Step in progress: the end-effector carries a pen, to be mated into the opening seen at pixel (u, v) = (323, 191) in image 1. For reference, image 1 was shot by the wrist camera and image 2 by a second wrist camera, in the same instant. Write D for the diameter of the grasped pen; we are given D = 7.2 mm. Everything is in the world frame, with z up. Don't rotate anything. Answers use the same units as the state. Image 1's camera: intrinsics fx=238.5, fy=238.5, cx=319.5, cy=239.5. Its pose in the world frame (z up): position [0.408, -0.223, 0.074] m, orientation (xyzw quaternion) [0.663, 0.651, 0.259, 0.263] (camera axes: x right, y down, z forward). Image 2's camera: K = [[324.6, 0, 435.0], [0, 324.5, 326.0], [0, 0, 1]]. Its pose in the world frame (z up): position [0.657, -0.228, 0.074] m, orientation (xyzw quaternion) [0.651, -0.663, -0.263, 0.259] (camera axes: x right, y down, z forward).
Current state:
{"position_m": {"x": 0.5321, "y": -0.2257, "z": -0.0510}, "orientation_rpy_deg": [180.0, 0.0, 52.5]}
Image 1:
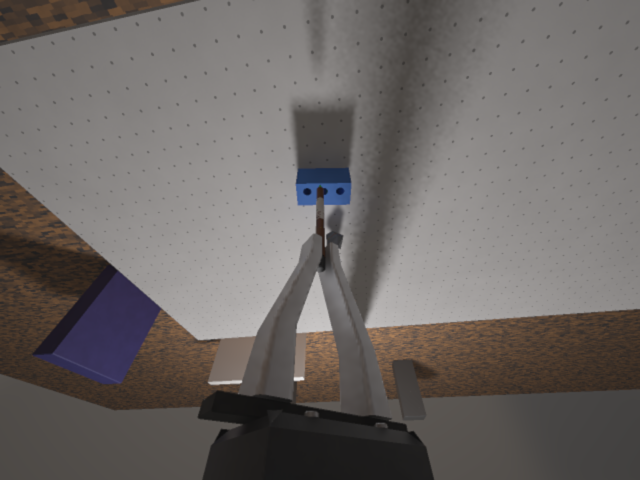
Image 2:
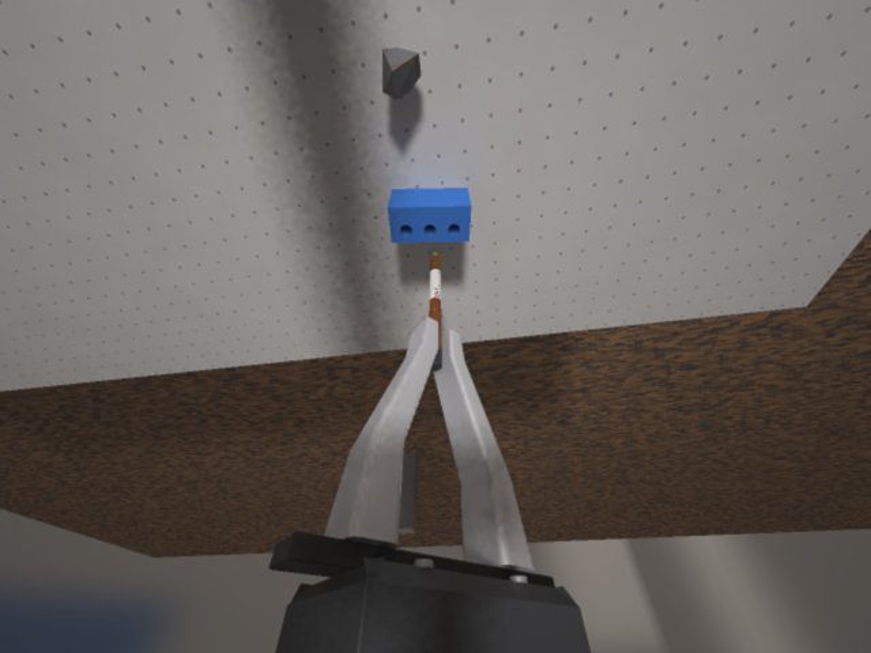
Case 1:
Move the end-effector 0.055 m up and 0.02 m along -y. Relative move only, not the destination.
{"x": 0.0000, "y": -0.0200, "z": 0.0550}
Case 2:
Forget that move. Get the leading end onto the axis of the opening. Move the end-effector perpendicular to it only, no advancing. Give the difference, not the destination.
{"x": 0.0131, "y": 0.0035, "z": 0.0000}
